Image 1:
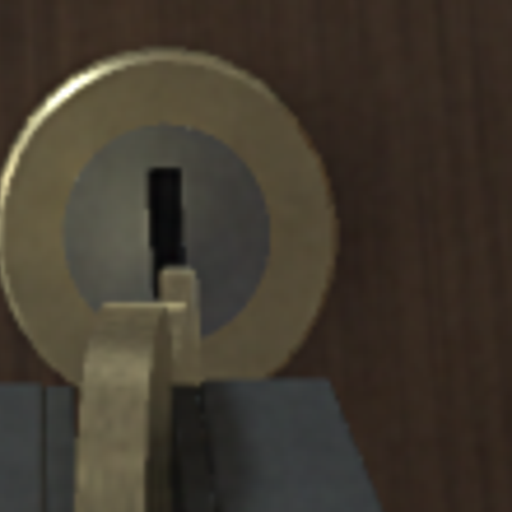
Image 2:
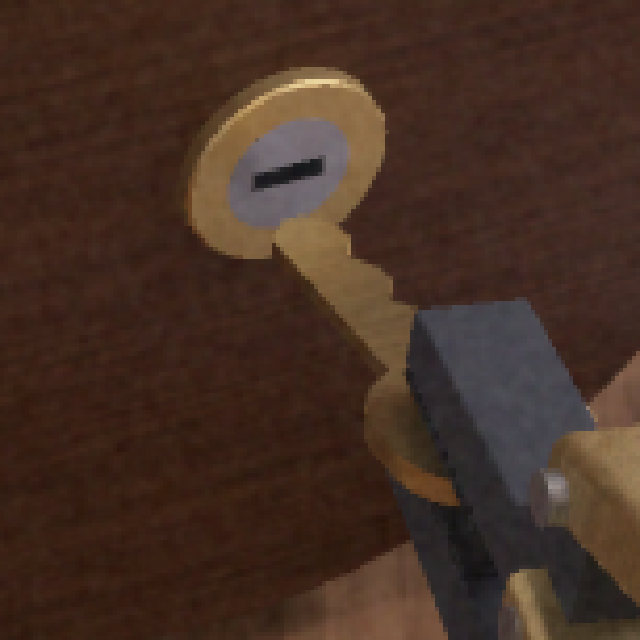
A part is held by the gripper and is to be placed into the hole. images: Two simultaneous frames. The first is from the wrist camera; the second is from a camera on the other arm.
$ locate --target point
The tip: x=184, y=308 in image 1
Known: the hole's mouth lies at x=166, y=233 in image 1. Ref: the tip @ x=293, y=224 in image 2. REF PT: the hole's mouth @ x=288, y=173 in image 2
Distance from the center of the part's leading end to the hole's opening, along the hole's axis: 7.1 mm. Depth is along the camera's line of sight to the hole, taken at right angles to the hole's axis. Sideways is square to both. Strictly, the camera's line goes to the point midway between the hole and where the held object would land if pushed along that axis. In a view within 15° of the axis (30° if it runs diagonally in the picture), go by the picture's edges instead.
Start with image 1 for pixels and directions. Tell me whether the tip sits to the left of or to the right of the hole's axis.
Right
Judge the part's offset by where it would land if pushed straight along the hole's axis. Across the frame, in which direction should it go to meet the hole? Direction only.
left
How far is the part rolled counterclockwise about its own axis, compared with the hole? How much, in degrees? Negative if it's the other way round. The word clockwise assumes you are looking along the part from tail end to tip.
-2
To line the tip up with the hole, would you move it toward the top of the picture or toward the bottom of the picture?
Up
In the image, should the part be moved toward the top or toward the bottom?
Top
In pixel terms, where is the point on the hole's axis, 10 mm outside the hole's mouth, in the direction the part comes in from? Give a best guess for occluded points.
x=176, y=272
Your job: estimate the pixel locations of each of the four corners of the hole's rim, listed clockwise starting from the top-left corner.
x=145, y=168, x=180, y=166, x=188, y=297, x=152, y=299
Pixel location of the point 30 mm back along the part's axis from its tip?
x=146, y=484
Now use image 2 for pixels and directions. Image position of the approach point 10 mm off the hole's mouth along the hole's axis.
x=331, y=231
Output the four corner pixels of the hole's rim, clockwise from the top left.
x=253, y=174, x=325, y=155, x=323, y=173, x=251, y=192
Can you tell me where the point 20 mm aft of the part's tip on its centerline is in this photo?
x=385, y=325
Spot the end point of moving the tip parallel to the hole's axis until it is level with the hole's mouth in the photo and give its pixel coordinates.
x=263, y=184
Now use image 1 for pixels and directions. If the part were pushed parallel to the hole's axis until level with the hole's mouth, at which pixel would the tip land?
x=177, y=278
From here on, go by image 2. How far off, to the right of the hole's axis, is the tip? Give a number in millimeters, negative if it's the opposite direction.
-2.7
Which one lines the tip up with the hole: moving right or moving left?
Right
